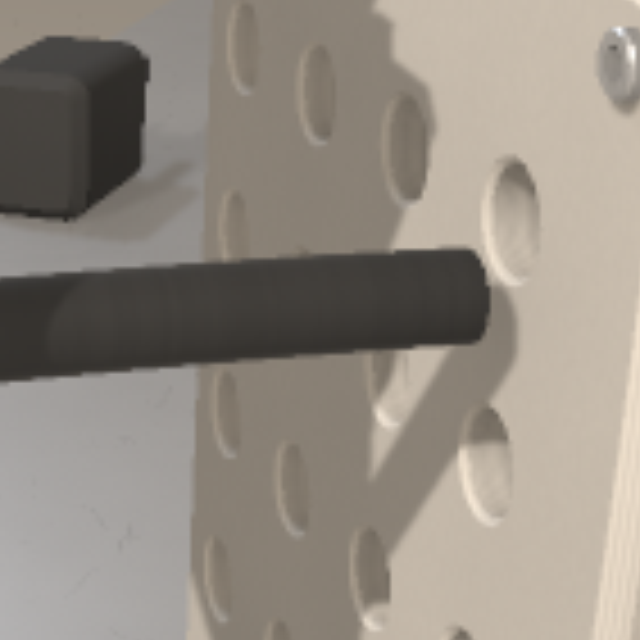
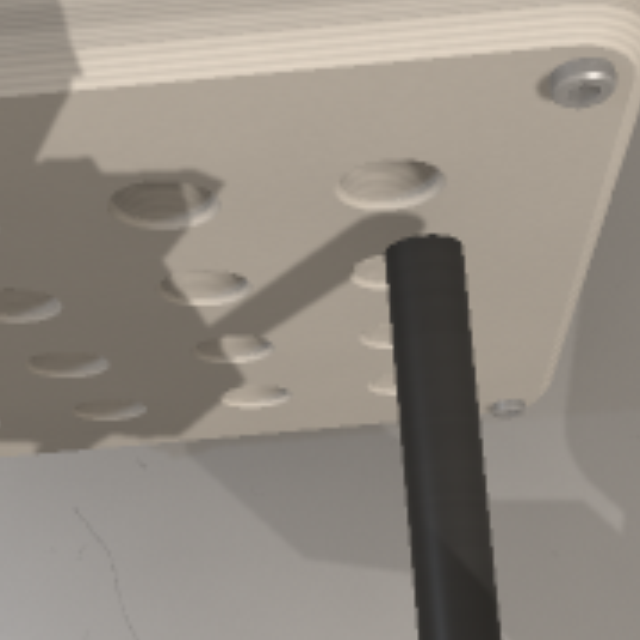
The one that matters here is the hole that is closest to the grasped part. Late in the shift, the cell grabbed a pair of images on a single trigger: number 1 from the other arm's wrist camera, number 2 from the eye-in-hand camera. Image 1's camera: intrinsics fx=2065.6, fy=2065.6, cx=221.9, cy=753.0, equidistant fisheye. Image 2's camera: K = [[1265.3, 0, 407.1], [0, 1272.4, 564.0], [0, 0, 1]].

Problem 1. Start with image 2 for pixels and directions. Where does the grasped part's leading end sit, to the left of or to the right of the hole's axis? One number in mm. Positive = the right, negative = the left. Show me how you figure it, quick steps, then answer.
Tip at [423, 250], hole at [389, 186]
Gap along the axis ≈ 3.7 mm
Pushed straight in, it lands at [419, 206]
Its miss has a component of 28.0 px to the right
Scale that way ≈ 12.64 px/mm
Offset = 28.0 / 12.64 = 2.2 mm
Final answer: 2.2

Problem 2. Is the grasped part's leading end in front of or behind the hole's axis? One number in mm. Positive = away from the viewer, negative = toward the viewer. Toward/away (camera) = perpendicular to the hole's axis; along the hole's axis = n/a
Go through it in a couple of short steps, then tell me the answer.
Image 2: tip at [423, 250], hole at [389, 186]
Image 1: tip at [468, 295], hole at [510, 221]
Let g be the gap along the axis, d the offset away from image 2's camera, and s the offset to the right in image 2
s ≈ 2.2 mm
In image 2 it looks 5.2 mm out along the axis: 0.9 g + 0.43 d - 0.01 s = 5.2
In image 1 it looks 4.7 mm across the axis (down is positive): 0.95 d + 0.3 s = 4.7
Solving: g = 3.8 mm, d = 4.3 mm
Final answer: 4.3
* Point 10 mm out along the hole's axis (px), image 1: [370, 227]
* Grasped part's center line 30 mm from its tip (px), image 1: [14, 329]
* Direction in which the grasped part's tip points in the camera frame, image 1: [0.95, -0.14, 0.30]
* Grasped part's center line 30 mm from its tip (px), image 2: [458, 623]
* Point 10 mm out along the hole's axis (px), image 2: [400, 309]
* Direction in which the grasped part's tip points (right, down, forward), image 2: [-0.09, -0.98, 0.15]
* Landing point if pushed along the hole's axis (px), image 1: [519, 292]
